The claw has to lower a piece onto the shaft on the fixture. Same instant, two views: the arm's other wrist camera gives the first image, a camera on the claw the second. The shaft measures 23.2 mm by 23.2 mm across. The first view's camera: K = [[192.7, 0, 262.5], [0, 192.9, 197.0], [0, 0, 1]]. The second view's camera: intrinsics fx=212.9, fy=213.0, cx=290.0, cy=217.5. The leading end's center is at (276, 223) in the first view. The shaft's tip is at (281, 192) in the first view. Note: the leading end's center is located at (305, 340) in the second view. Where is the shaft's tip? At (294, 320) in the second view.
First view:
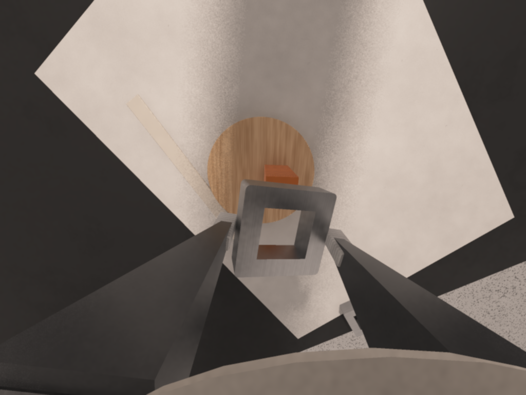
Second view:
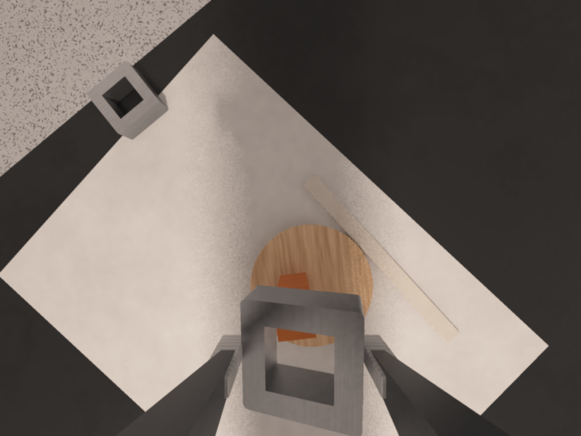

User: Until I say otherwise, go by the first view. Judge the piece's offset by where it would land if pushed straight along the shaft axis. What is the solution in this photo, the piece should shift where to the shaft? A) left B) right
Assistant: B
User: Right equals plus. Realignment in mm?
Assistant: 7.6 mm
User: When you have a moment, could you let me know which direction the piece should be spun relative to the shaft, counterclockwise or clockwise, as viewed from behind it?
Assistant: Counterclockwise
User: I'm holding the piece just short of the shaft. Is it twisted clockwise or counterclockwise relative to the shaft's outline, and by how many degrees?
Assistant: Clockwise, 7 degrees.
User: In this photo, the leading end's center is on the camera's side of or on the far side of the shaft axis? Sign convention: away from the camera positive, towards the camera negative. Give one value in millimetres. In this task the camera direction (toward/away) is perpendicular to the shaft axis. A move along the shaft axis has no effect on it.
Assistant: 6.4
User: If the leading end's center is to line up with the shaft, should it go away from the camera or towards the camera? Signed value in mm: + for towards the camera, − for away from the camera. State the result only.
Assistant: 6.4
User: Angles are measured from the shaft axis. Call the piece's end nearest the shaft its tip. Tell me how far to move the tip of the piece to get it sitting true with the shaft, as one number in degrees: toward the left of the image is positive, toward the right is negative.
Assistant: -14°
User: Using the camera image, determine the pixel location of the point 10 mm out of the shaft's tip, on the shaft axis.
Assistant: (282, 196)
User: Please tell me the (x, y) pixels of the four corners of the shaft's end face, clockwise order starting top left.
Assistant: (265, 176), (298, 177), (296, 208), (264, 207)
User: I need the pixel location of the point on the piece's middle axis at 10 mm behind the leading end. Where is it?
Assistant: (283, 231)
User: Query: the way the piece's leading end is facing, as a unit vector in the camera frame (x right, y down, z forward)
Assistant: [-0.25, -0.26, 0.93]
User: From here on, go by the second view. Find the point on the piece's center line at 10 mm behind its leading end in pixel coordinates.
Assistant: (300, 356)
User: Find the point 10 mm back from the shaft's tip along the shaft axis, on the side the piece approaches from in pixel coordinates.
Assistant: (295, 329)
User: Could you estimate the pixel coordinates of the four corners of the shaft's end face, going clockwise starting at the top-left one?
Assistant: (273, 304), (311, 299), (316, 337), (278, 342)
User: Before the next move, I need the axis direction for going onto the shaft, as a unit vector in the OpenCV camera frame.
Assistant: [0.02, -0.02, 1.00]
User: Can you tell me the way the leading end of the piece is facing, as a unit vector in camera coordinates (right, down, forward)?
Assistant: [0.25, -0.08, 0.97]
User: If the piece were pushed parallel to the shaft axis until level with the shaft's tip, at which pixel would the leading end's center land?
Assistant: (302, 306)
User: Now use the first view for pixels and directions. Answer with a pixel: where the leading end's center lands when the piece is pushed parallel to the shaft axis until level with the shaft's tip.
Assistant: (273, 203)
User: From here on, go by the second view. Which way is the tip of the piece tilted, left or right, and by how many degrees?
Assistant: Right, 14 degrees
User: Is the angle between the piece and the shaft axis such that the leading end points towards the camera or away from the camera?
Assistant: towards
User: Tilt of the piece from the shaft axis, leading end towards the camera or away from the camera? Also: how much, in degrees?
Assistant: towards, 3 deg
